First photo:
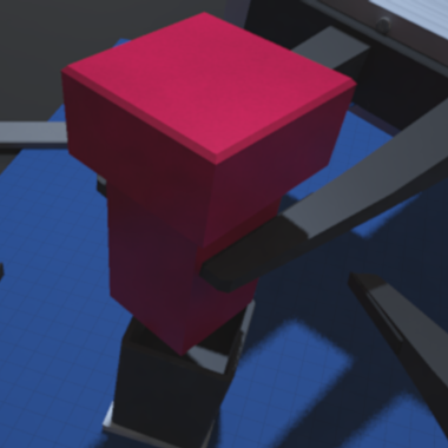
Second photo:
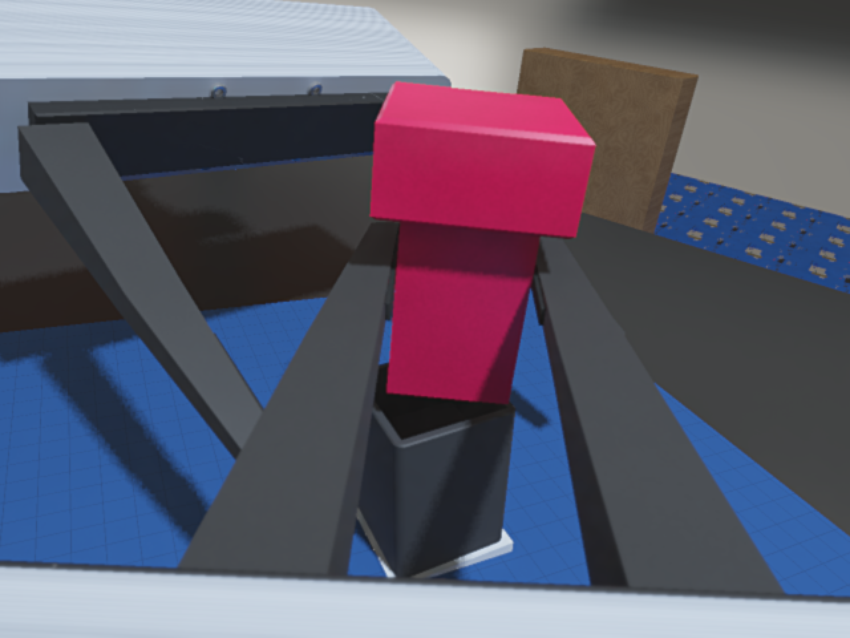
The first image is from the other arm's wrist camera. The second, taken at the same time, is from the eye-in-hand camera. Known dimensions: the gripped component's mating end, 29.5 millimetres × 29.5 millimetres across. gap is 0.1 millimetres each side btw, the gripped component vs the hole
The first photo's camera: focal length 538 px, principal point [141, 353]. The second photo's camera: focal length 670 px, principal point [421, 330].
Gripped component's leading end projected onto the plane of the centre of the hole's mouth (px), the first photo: [176, 314]
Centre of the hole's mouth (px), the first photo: [191, 320]
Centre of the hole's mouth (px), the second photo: [429, 390]
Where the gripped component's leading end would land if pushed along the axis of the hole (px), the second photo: [447, 387]
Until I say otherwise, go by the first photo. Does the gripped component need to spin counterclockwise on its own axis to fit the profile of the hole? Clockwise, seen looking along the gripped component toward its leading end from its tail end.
Yes
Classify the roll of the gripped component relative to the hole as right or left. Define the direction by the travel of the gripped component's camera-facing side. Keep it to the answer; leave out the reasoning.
Left
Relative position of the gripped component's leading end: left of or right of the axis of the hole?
Left
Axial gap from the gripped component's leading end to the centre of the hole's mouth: 7 mm
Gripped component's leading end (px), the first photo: [180, 299]
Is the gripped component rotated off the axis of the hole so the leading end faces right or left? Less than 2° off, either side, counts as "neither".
Right
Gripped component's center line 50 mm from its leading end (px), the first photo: [200, 143]
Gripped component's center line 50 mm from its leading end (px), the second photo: [472, 177]
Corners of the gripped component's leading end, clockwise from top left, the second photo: [395, 332], [500, 342], [508, 404], [386, 392]
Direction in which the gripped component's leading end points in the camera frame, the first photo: [-0.03, 0.60, 0.80]
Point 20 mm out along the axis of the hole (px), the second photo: [431, 325]
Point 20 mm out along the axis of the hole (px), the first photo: [205, 274]
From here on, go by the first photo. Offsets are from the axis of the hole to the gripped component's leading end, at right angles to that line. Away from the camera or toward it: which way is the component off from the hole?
away
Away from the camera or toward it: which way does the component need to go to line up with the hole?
toward
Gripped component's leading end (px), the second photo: [447, 365]
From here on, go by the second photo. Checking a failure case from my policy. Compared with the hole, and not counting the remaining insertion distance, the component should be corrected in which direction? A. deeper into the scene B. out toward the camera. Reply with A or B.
B
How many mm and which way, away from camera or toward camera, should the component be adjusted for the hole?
2 mm toward the camera.
